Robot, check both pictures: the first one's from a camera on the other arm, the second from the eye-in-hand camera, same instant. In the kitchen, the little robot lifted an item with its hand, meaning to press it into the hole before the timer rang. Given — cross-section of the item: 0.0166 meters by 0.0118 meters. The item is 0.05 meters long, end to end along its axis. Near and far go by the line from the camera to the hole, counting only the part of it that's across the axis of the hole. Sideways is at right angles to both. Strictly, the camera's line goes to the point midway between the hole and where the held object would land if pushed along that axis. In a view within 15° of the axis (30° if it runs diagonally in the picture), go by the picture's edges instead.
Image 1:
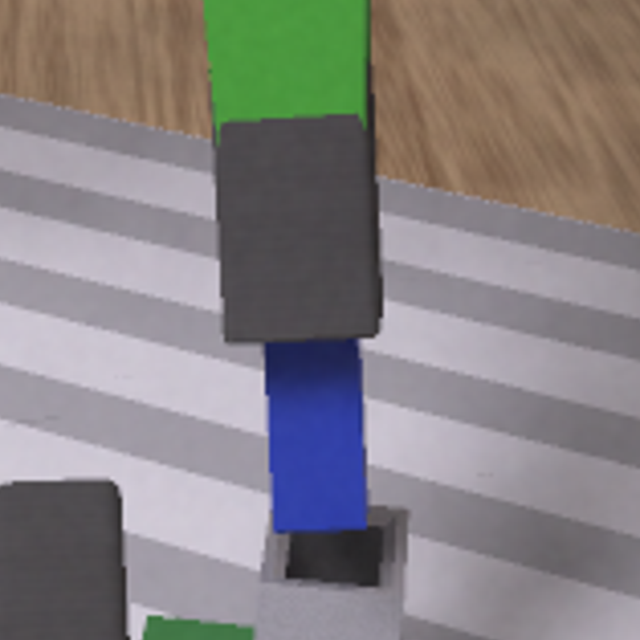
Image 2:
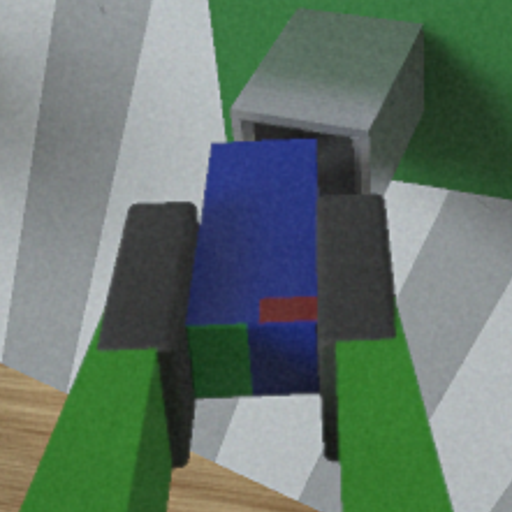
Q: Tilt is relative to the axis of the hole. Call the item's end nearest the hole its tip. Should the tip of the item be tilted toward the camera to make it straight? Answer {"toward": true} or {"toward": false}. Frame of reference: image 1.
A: {"toward": false}

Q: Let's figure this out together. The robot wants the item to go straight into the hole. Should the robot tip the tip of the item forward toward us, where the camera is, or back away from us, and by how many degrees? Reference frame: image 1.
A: Back away from us, 20 degrees.

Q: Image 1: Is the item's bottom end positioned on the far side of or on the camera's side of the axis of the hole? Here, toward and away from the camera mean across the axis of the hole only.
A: camera's side

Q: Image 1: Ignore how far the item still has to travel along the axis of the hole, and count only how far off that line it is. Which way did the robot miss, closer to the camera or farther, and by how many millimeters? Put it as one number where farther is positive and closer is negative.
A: -4.1 mm

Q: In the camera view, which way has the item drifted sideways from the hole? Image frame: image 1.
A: To the left
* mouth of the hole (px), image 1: [336, 544]
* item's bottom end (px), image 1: [322, 521]
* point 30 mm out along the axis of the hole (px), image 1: [357, 341]
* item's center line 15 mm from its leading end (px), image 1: [316, 407]
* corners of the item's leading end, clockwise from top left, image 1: [280, 512], [368, 509], [366, 530], [273, 534]
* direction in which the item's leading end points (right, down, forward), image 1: [0.06, 0.99, 0.14]
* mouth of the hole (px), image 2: [302, 166]
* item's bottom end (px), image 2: [265, 171]
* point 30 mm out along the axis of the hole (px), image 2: [234, 286]
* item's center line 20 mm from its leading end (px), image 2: [261, 238]
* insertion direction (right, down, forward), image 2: [0.31, -0.61, 0.73]
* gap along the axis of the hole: 5.5 mm
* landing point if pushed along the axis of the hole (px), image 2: [277, 151]
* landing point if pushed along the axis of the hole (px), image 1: [318, 557]

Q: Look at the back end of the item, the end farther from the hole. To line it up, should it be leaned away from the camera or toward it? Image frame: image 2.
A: Away
